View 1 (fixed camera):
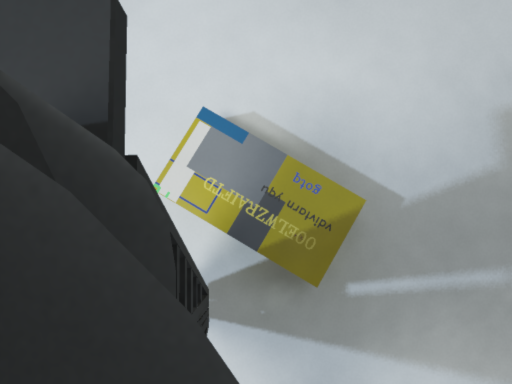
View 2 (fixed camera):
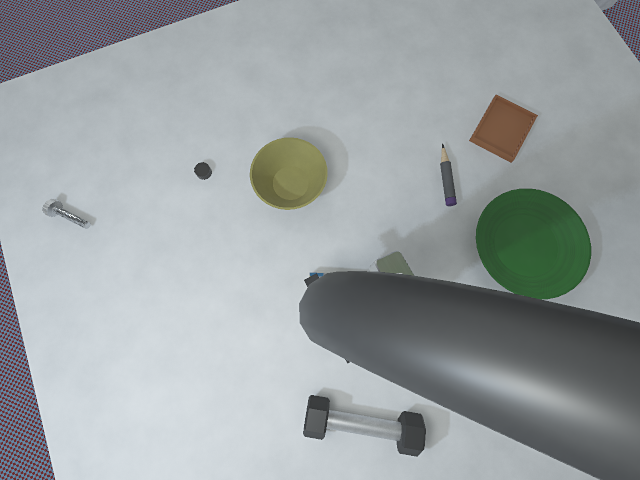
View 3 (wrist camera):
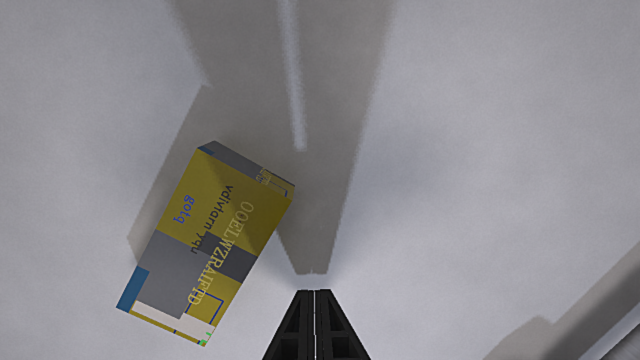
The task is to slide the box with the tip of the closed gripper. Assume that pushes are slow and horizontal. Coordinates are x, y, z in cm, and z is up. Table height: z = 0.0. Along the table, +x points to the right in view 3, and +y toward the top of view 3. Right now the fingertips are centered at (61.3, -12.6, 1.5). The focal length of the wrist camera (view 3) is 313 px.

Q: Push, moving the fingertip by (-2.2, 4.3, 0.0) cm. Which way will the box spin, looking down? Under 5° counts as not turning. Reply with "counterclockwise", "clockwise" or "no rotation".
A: counterclockwise
